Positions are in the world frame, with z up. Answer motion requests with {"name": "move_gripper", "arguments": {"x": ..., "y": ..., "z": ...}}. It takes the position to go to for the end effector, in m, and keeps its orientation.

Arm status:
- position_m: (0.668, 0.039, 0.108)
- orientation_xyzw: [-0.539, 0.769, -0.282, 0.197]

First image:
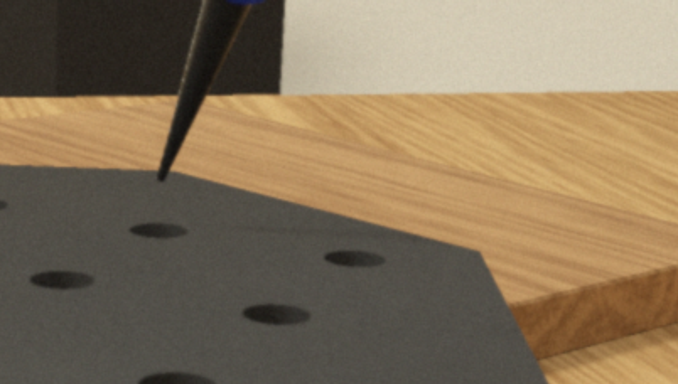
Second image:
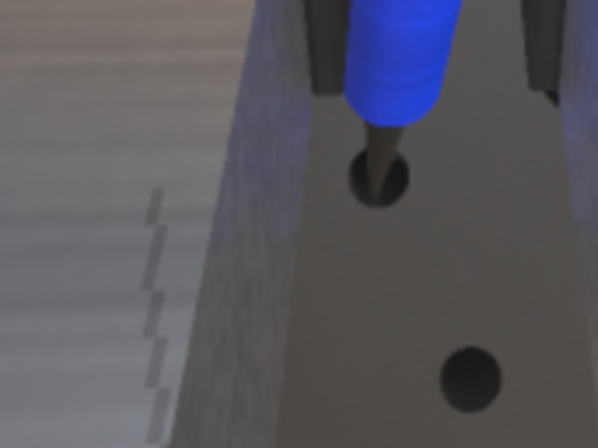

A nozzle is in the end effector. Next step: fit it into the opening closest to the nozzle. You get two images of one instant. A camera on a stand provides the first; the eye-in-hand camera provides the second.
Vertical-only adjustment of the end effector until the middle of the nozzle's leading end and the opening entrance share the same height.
{"name": "move_gripper", "arguments": {"x": 0.668, "y": 0.039, "z": 0.102}}
